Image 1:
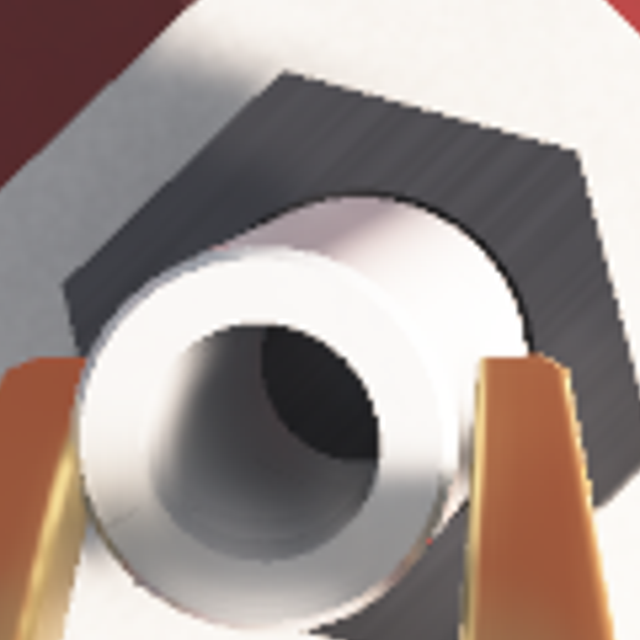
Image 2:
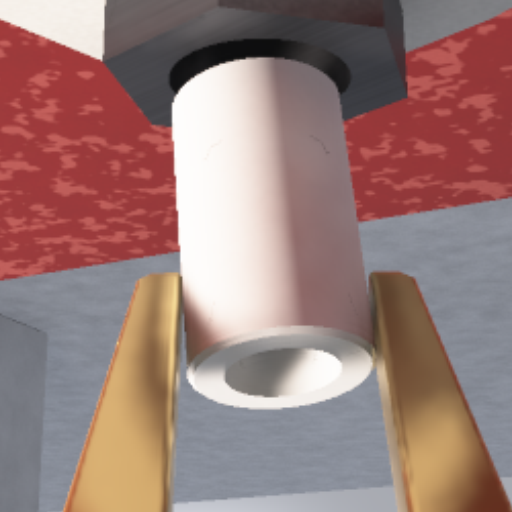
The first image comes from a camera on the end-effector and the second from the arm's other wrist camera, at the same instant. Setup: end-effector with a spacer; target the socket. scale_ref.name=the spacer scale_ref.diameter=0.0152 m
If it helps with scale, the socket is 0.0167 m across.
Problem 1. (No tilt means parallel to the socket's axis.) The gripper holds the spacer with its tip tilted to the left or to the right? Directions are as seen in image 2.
The tip is tilted to the left.
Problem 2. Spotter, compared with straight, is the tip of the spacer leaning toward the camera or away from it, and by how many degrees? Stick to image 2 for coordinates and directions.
Away from the camera, 10.4°
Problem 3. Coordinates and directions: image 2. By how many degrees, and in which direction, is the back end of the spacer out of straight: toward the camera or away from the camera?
10.4°, toward the camera
